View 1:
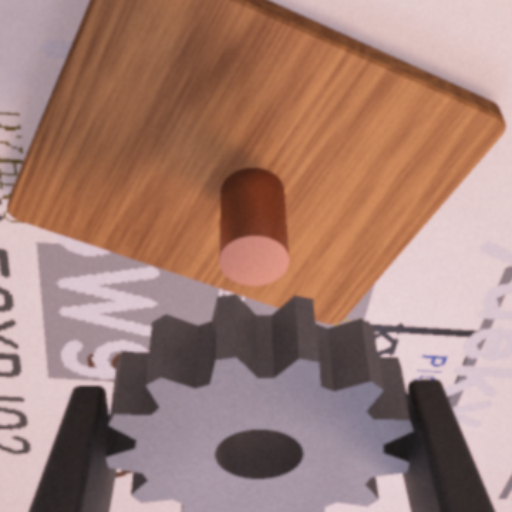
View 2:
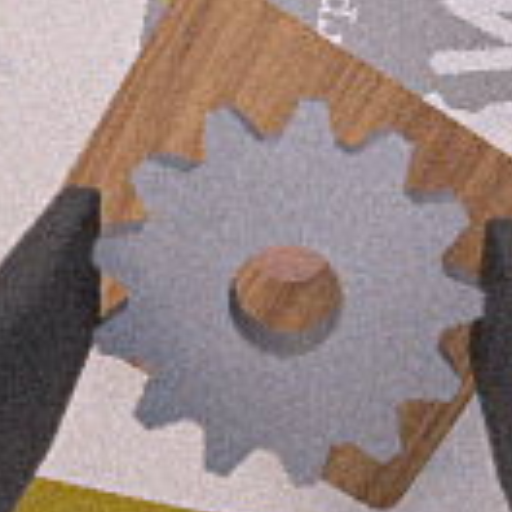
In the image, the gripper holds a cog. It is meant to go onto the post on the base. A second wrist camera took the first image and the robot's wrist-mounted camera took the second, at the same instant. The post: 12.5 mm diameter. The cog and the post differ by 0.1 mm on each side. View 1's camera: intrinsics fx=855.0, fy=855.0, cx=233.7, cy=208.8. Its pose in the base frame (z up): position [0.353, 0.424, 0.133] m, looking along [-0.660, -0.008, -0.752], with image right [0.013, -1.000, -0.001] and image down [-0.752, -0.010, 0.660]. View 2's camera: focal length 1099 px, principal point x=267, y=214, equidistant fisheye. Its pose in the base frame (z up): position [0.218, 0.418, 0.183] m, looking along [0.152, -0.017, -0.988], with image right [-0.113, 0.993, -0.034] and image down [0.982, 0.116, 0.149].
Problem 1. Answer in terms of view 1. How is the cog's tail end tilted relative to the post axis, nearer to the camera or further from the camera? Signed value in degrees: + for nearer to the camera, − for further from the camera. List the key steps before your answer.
Leading end at x=257, y=392
10 mm back along its center line: x=259, y=449
If it were straight, that would be at x=258, y=449
The difference has a component of 0.1 px nearer to the camera
At about 3.92 px/mm, that's 0.1 / 3.92 = 0.0 mm
Its tail end leans asin(0.0 / 10) = 0° that way
Answer: 0
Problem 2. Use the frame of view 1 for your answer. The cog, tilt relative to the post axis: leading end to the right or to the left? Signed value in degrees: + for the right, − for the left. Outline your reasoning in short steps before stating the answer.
Leading end at x=257, y=392
10 mm back along its center line: x=259, y=449
If it were straight, that would be at x=258, y=449
The difference has a component of 0.1 px to the right
At about 6.92 px/mm, that's 0.1 / 6.92 = 0.0 mm
Its tail end leans asin(0.0 / 10) = 0° that way
Answer: 0
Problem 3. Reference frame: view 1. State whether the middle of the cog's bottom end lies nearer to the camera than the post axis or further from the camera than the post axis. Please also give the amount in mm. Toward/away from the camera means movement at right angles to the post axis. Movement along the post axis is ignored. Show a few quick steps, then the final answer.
Leading end at x=257, y=392, post at x=254, y=261
Gap along the axis ≈ 28.4 mm
Pushed straight on, it lands at x=254, y=261
Its miss has a component of 0.0 px further from the camera
Scale that way ≈ 3.99 px/mm
Offset = 0.0 / 3.99 = 0.0 mm
Answer: 0.0 mm
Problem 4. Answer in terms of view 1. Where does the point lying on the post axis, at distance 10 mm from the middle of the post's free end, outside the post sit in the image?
x=255, y=303
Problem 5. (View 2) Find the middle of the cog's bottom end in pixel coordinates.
x=287, y=280
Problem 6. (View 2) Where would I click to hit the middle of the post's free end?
x=290, y=239
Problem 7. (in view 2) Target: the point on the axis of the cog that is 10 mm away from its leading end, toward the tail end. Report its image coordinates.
x=285, y=299
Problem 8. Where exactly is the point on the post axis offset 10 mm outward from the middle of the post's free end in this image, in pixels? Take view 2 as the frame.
x=289, y=252
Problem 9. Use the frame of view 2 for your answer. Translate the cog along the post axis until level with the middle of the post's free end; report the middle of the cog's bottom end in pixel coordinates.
x=290, y=239
